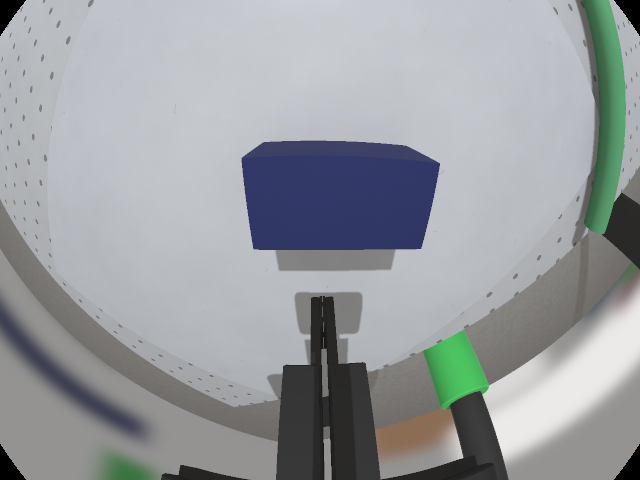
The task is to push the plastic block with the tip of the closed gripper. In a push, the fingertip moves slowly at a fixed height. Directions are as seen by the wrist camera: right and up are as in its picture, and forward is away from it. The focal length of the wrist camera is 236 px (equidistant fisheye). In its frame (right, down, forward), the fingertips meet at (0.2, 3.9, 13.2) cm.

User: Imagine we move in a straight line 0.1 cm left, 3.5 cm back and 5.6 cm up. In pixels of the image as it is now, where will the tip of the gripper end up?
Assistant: (321, 200)

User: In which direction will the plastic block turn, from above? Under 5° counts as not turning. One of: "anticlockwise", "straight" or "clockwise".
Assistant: clockwise

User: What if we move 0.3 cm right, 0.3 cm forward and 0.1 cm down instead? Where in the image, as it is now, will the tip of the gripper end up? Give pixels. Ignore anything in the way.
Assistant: (327, 309)
